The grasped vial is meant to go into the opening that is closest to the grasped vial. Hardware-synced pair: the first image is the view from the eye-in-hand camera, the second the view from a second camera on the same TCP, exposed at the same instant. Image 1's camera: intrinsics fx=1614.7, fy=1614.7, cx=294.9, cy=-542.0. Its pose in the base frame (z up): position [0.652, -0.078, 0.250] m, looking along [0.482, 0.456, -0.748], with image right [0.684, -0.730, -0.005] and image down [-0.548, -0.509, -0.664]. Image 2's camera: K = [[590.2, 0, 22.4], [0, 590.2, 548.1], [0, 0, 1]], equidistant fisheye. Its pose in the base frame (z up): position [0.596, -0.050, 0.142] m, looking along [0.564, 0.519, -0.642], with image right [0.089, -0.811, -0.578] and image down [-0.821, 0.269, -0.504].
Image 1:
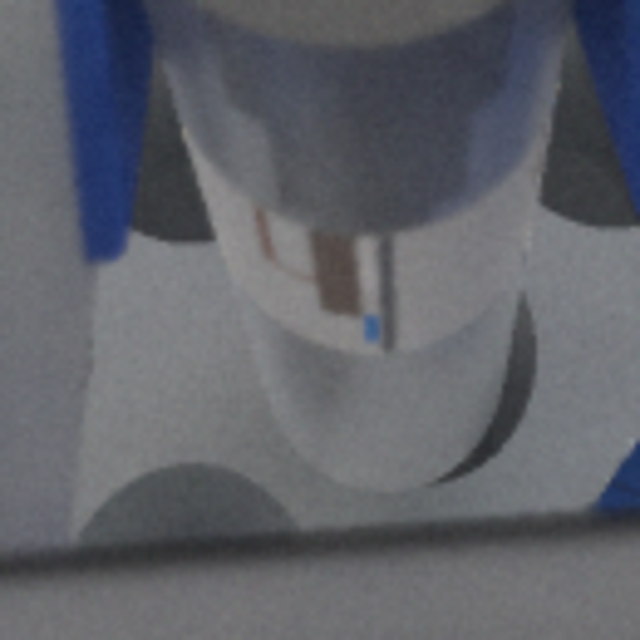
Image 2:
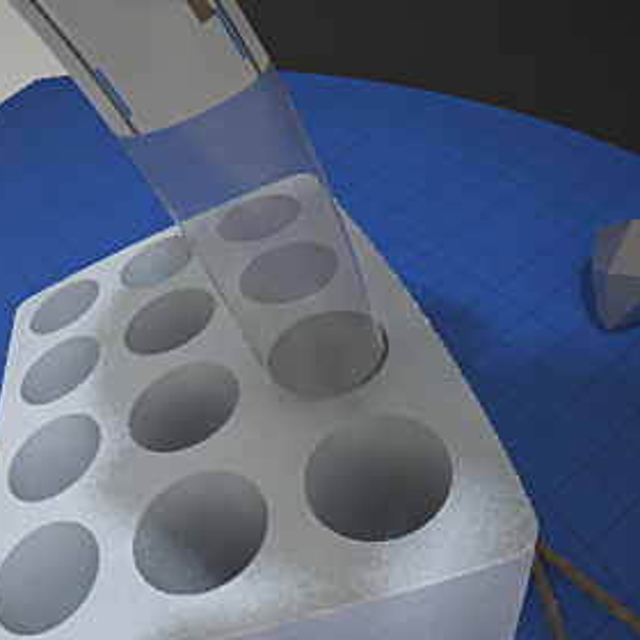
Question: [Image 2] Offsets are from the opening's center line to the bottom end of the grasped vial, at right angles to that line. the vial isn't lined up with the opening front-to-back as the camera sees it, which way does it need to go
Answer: back, away from the camera
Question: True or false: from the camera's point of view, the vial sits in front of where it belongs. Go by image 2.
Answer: True
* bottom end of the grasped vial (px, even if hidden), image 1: (382, 350)
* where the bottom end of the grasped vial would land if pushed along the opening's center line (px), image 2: (325, 362)
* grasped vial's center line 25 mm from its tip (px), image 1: (378, 284)
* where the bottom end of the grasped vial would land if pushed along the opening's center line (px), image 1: (381, 355)
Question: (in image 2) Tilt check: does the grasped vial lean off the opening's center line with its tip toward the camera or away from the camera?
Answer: away
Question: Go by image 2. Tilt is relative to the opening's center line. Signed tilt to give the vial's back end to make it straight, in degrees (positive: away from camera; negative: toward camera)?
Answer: +2°
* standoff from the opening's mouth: 2.1 mm
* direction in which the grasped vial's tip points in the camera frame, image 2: [0.61, 0.46, 0.65]
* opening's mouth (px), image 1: (412, 341)
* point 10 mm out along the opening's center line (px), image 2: (313, 312)
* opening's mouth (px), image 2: (327, 350)
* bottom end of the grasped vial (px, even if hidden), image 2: (322, 354)
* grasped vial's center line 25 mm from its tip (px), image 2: (278, 254)
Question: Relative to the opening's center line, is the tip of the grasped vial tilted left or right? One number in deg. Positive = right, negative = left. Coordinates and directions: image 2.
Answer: 2
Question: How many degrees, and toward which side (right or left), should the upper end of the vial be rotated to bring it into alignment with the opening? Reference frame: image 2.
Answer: 2° to the right
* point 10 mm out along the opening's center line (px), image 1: (417, 315)
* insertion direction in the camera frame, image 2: [0.58, 0.50, 0.64]
